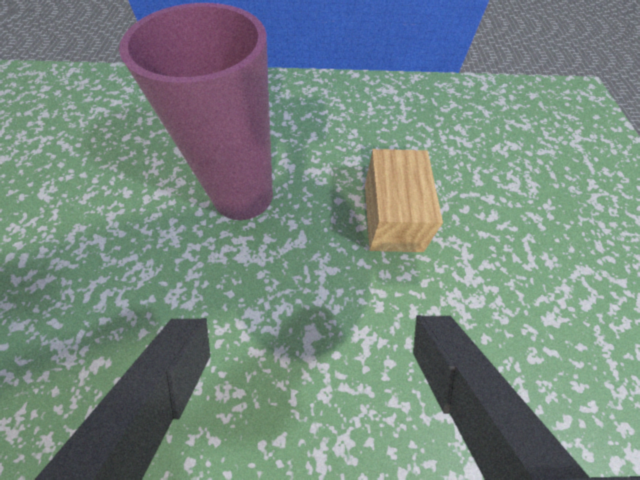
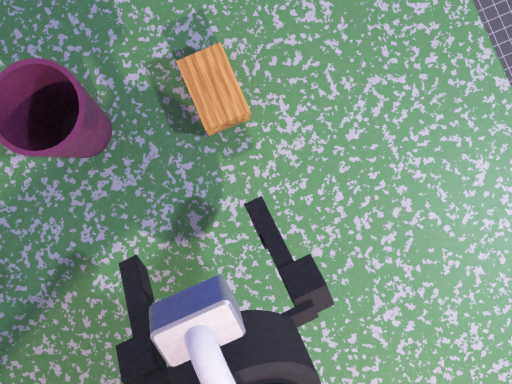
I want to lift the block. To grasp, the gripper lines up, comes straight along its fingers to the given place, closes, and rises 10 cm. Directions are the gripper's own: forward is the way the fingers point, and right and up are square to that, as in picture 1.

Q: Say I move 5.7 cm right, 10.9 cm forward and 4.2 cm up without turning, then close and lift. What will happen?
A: It's held firmly, and lifts cleanly.
